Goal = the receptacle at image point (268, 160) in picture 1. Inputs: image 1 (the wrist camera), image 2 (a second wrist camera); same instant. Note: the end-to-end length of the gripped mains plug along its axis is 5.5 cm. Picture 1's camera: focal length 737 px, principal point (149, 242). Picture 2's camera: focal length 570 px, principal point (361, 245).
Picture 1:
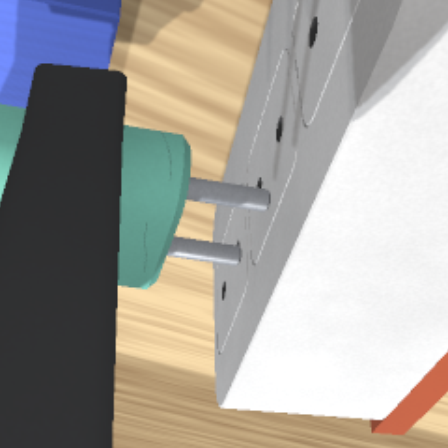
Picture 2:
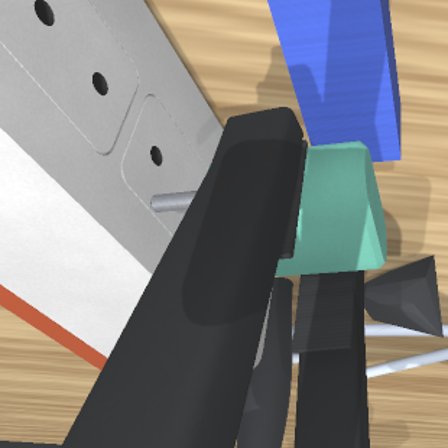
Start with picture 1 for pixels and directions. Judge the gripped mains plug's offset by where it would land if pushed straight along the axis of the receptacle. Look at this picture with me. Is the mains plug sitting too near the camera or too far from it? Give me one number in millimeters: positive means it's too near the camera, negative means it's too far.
+11.3 mm
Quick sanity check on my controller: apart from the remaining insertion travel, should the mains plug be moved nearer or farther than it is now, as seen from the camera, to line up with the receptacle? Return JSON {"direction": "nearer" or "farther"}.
{"direction": "farther"}
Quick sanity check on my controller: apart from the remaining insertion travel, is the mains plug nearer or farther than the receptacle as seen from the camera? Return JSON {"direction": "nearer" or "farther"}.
{"direction": "nearer"}
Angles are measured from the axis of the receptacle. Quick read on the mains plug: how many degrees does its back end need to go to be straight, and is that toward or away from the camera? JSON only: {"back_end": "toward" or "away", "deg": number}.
{"back_end": "away", "deg": 4}
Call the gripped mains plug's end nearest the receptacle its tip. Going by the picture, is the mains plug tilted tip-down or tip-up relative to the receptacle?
tip-down
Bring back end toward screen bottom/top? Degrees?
Toward screen bottom, 4°
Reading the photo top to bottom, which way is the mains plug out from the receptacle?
Toward the bottom
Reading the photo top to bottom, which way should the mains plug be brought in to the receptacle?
Toward the top
